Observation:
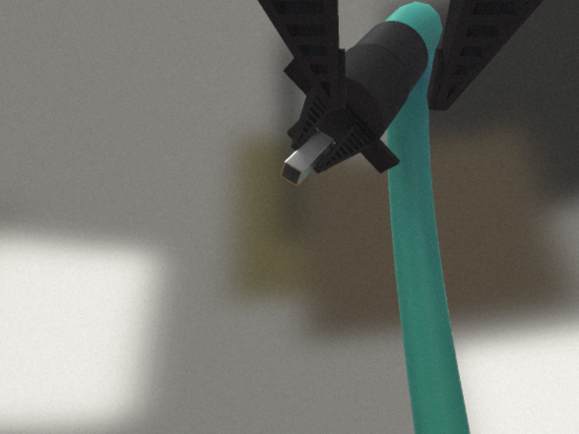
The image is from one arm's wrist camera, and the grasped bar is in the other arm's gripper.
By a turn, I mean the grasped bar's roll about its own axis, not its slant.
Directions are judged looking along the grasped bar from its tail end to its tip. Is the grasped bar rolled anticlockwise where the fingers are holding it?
No
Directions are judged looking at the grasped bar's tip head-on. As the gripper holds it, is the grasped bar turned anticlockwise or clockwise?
Anticlockwise
